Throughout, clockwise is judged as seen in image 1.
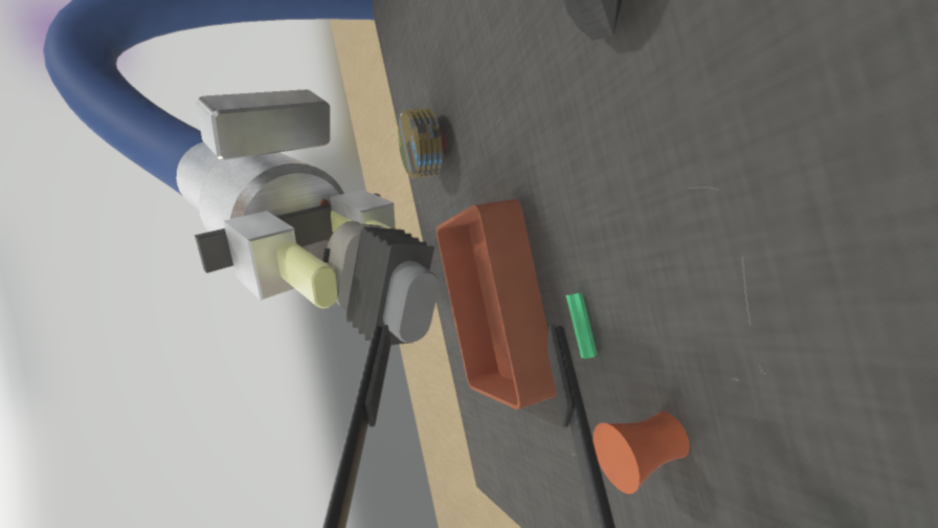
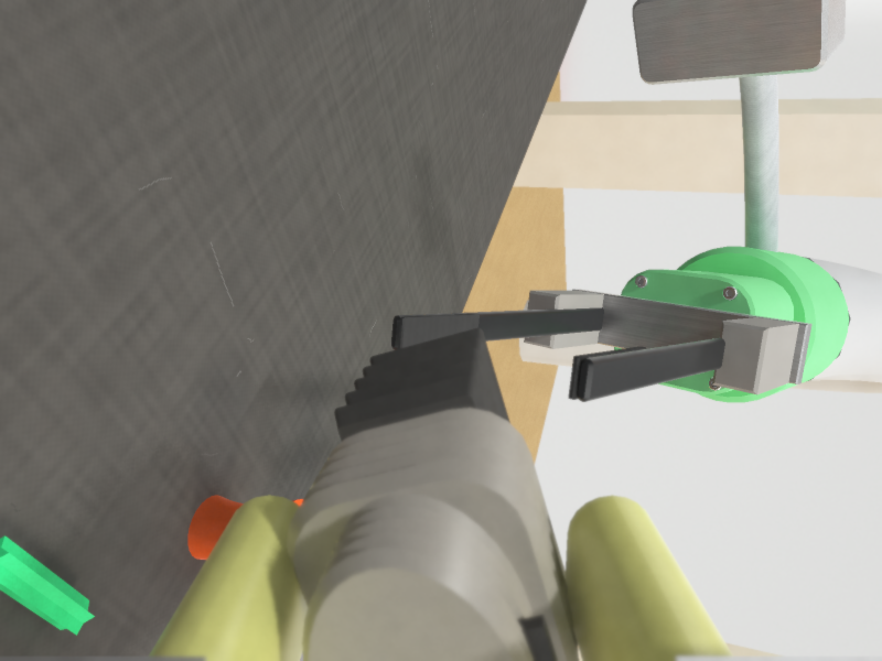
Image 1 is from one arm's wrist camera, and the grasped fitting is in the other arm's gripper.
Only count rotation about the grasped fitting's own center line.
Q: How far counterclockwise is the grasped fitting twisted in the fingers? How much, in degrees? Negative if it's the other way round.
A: -17
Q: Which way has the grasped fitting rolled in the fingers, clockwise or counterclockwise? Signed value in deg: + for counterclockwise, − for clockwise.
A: -17
